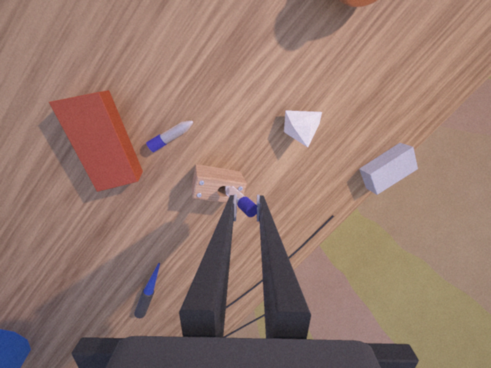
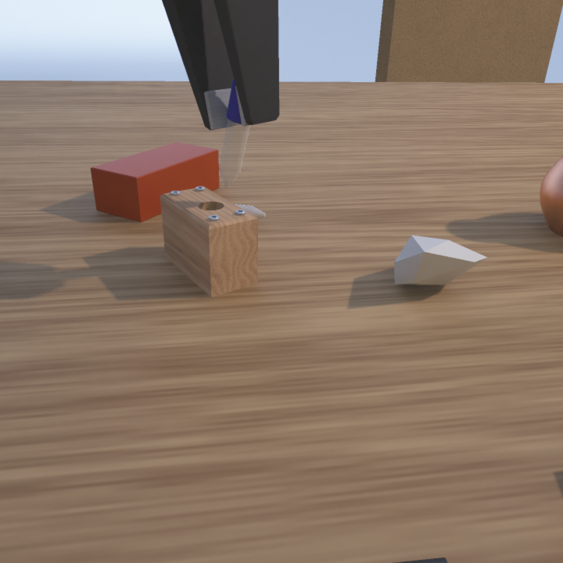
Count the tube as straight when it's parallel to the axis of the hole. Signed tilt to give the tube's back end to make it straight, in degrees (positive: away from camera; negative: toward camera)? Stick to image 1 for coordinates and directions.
-5°
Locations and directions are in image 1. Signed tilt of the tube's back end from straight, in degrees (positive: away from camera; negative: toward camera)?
+5°
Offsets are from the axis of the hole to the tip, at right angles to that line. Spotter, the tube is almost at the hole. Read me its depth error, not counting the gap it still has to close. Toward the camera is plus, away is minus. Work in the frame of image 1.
+7 mm
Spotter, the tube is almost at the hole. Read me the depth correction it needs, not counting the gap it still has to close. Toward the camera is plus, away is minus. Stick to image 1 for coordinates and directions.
-7 mm
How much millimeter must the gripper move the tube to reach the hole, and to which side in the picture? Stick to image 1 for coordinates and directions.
4 mm to the left
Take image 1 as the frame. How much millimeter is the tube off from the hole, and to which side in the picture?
4 mm to the right
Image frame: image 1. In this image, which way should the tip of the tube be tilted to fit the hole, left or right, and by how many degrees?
Right, 16 degrees
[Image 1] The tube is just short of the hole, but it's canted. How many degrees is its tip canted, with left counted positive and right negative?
+16°
